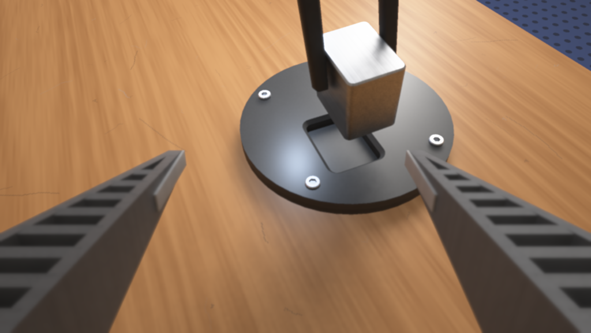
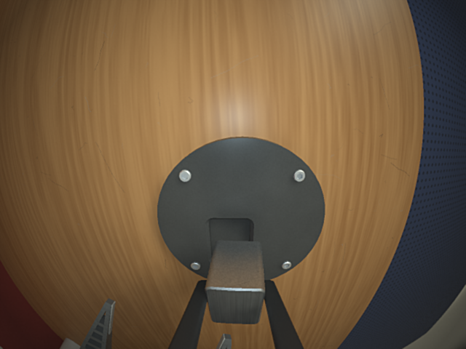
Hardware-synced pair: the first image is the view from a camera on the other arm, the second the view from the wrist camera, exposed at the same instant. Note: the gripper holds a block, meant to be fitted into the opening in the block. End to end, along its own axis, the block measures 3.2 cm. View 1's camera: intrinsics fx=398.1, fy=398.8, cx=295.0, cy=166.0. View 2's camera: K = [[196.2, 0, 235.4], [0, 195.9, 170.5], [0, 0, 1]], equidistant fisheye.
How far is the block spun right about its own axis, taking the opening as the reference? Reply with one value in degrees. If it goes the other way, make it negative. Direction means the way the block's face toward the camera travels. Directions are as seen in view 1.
0
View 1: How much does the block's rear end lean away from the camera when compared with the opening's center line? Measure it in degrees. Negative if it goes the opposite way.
-5
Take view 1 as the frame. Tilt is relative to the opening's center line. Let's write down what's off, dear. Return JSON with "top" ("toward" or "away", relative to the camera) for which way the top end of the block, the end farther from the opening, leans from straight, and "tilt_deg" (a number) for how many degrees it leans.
{"top": "toward", "tilt_deg": 5}
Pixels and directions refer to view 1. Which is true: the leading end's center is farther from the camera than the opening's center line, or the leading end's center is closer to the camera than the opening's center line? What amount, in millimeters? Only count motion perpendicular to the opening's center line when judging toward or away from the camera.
farther, 2.3 mm
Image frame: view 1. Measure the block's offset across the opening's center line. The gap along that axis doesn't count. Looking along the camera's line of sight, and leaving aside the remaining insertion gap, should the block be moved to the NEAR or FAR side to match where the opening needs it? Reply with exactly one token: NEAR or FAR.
NEAR
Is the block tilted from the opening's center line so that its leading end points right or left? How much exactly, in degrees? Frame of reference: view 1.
right, 1°
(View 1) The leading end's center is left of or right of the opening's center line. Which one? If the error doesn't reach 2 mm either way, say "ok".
right
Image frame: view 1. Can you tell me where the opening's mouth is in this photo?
(342, 138)
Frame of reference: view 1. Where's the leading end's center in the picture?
(354, 108)
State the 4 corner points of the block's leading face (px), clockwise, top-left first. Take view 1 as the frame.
(316, 94), (360, 79), (394, 124), (346, 141)
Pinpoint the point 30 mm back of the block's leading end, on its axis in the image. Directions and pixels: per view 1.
(358, 55)
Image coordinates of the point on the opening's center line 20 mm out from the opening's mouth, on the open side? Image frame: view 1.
(344, 107)
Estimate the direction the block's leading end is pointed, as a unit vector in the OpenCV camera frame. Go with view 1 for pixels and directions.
[0.06, 0.59, 0.80]
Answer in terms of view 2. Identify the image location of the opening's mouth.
(229, 243)
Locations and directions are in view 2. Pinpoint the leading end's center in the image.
(237, 262)
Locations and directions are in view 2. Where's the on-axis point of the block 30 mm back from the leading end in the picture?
(235, 305)
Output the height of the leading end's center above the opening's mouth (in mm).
17.6 mm
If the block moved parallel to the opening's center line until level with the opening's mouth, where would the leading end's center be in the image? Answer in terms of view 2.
(237, 244)
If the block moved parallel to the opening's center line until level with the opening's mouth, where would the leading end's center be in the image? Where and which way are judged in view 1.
(351, 136)
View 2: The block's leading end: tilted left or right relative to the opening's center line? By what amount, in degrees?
right, 3°
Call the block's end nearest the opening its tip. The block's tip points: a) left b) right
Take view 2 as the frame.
b
